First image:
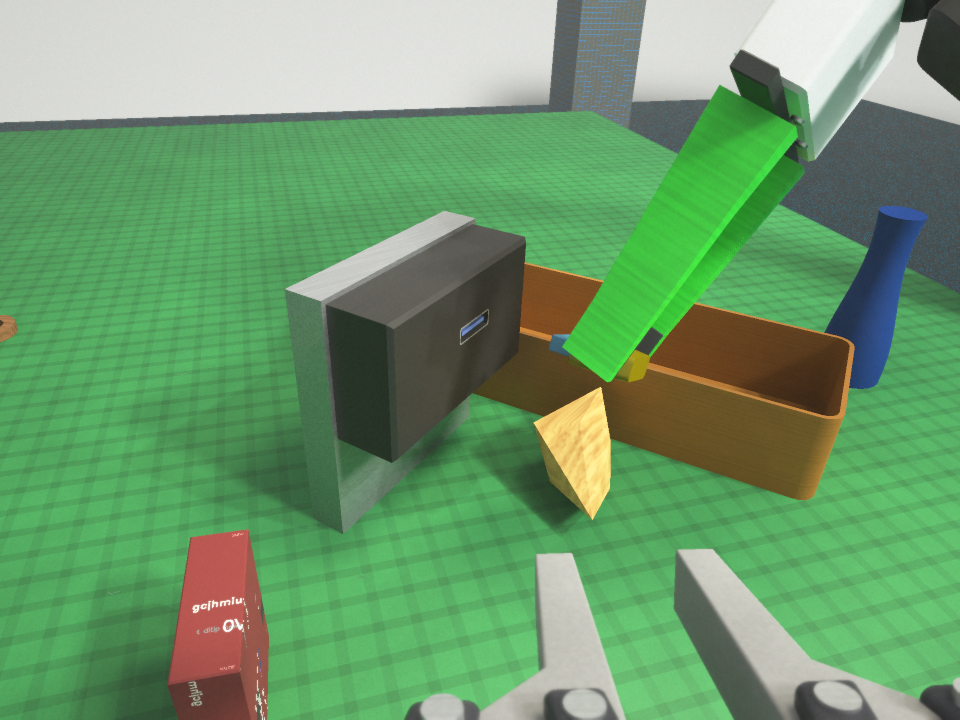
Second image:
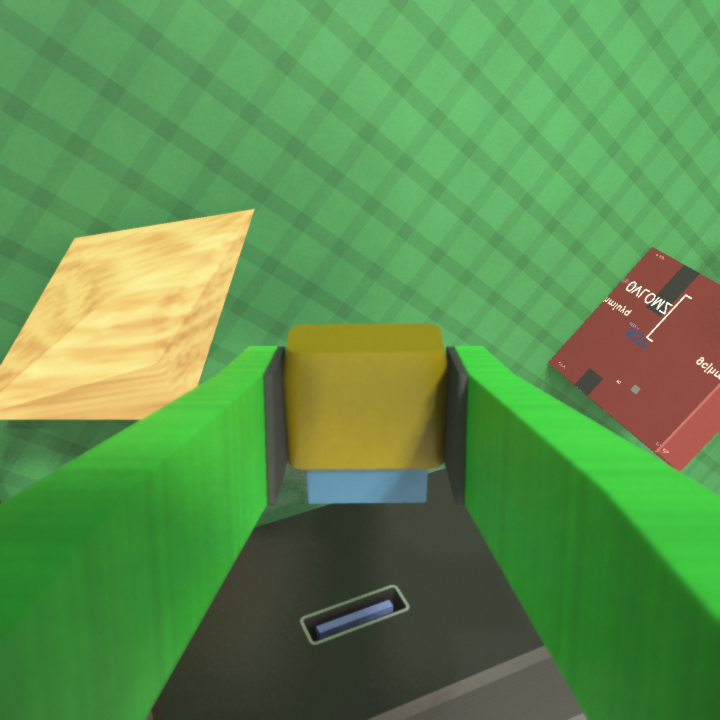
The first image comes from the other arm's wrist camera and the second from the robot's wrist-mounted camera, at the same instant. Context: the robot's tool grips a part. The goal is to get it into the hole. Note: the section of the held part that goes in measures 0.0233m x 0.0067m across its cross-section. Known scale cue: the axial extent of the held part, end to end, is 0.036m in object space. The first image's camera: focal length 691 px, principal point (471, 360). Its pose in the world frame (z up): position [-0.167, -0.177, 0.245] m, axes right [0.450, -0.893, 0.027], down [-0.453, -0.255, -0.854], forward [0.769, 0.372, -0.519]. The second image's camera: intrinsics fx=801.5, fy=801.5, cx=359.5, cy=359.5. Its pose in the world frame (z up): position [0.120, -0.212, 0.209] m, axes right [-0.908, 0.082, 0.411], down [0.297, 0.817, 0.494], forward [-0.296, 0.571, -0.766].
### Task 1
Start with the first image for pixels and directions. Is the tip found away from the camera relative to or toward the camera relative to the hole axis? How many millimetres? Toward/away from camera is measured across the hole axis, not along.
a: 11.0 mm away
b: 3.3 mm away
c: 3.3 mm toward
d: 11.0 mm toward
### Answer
c
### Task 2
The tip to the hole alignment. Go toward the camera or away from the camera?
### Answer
away
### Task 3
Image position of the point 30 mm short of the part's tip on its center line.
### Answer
(626, 364)
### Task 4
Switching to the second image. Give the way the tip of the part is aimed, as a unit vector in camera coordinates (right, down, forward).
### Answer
[0.01, 0.85, 0.52]
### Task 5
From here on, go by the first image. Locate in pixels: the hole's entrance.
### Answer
(474, 326)
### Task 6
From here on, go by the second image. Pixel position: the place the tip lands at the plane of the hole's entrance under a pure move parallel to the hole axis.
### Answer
(366, 632)
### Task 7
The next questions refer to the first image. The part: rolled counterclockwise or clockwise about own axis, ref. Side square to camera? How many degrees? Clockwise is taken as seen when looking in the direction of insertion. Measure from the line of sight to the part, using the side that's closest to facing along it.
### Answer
counterclockwise, 7°
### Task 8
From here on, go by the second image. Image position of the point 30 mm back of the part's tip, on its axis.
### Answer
(365, 364)
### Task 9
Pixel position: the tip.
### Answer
(366, 492)
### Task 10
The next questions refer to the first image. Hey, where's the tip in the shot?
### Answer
(559, 341)
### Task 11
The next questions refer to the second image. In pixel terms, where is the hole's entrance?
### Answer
(355, 613)
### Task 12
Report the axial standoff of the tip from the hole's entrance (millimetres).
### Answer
42.4 mm
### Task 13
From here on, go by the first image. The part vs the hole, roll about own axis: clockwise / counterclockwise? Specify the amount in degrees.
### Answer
clockwise, 25°
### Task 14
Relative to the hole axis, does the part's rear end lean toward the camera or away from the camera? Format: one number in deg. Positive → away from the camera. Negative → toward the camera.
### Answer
1
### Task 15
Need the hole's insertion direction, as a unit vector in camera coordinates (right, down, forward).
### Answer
[-0.85, -0.29, 0.44]
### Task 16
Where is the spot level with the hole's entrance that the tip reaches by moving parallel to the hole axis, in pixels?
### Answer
(474, 315)
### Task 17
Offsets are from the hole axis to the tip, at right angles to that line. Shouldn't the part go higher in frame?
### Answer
No
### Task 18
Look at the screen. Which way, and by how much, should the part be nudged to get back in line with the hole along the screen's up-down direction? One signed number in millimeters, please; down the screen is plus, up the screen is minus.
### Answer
+4.8 mm
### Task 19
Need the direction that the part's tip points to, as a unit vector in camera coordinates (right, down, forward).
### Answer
[-0.85, -0.32, 0.42]
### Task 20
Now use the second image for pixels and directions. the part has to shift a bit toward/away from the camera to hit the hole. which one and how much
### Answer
away, 5.2 mm
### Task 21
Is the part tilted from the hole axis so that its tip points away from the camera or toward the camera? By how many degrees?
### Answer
toward, 1°
